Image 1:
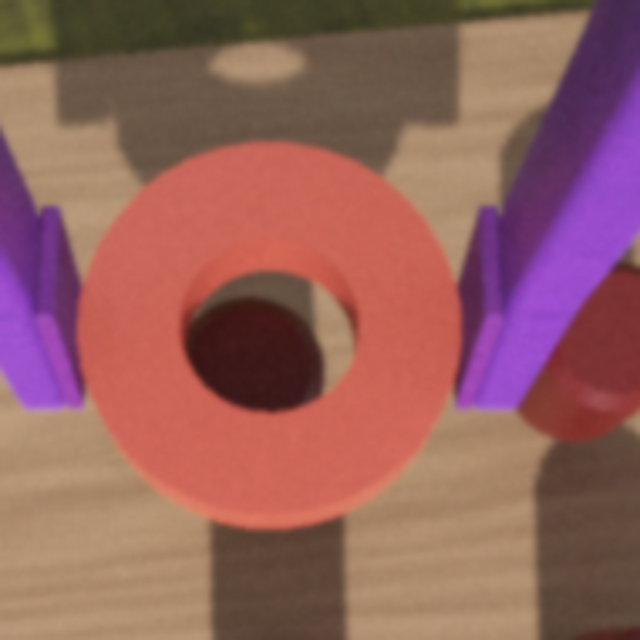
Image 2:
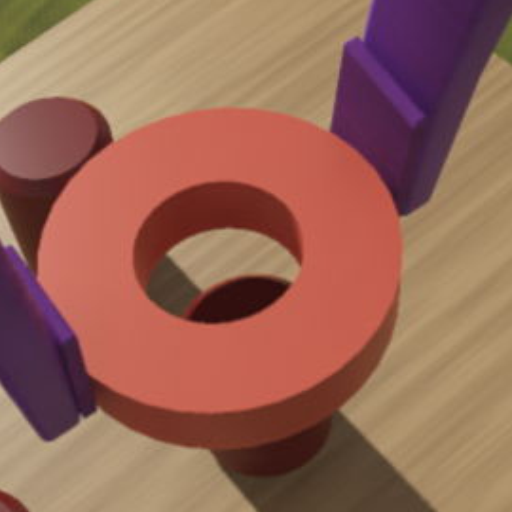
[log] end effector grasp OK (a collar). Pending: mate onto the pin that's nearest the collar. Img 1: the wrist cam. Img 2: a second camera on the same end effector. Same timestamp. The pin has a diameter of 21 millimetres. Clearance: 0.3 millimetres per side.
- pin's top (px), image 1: [248, 368]
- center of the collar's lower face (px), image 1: [269, 350]
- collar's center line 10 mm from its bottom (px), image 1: [269, 325]
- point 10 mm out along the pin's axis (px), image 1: [247, 350]
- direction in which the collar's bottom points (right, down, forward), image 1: [0.00, 0.12, 0.99]
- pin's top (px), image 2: [249, 326]
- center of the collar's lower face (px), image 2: [224, 295]
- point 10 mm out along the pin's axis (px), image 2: [241, 283]
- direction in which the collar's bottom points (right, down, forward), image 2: [0.10, 0.42, 0.90]
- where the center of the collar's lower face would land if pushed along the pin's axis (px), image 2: [233, 336]
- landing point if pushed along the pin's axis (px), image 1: [269, 367]

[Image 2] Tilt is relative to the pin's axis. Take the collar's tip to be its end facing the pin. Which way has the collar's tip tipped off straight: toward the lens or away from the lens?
Away from the lens, by 3°.

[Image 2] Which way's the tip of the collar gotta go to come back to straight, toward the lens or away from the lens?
Toward

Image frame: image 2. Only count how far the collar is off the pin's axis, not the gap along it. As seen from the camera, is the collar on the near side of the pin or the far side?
near

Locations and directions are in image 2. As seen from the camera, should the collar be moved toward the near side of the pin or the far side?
far

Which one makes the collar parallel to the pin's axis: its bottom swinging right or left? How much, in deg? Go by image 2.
1° right

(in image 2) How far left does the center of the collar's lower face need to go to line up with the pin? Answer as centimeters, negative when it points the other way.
-0.2

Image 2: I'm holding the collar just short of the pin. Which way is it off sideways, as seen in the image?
Left.

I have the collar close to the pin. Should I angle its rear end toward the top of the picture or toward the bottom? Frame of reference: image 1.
Bottom
